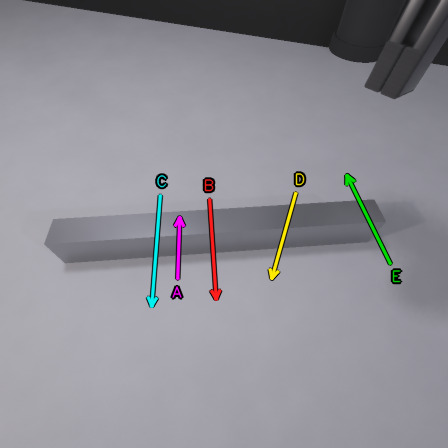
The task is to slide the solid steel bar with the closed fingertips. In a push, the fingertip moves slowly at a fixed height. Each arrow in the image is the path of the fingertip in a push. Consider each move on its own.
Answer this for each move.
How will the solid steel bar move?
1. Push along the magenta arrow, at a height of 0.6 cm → It slides, and turns clockwise by about 20° (seen from above).
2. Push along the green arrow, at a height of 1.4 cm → It slides, and turns counterclockwise by about 20° (seen from above).
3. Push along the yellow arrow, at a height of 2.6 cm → It slides, and turns clockwise by about 30° (seen from above).
